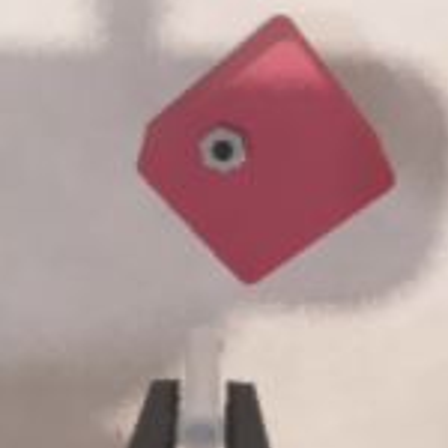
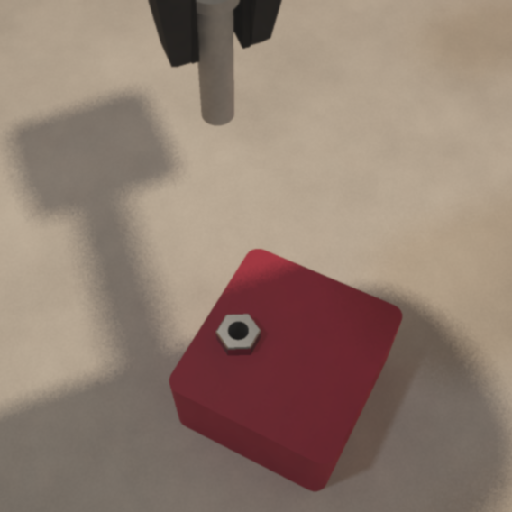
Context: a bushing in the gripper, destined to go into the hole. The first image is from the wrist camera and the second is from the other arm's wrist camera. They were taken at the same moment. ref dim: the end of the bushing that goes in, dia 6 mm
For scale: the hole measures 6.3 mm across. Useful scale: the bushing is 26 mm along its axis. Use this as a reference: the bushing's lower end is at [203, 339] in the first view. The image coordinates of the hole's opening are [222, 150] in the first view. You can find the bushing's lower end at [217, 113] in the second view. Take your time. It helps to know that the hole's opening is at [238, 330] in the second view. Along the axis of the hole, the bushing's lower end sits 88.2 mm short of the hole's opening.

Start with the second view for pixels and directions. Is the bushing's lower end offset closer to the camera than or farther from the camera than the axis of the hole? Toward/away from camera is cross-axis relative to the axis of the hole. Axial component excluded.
Closer
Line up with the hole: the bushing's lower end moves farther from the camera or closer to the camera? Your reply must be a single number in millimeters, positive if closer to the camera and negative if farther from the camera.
-2.0
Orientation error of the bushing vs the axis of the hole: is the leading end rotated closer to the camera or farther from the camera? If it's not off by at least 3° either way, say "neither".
neither
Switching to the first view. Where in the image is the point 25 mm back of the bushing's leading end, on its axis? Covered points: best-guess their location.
[200, 432]
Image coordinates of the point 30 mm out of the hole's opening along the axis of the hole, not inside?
[221, 197]
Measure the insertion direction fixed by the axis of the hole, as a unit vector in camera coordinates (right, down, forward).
[0.02, -0.57, 0.82]
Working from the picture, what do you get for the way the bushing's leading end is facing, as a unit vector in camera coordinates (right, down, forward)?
[0.00, -0.58, 0.82]
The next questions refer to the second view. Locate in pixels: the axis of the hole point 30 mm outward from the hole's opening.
[235, 275]
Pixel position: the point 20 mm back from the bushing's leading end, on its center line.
[213, 18]
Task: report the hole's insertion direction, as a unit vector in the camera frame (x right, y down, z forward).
[0.04, 0.47, 0.88]
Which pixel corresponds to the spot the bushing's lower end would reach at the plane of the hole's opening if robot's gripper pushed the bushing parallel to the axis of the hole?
[232, 337]
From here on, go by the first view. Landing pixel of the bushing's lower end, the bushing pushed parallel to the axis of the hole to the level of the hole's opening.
[213, 155]
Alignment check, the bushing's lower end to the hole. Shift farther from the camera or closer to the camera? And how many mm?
Closer, 1.4 mm
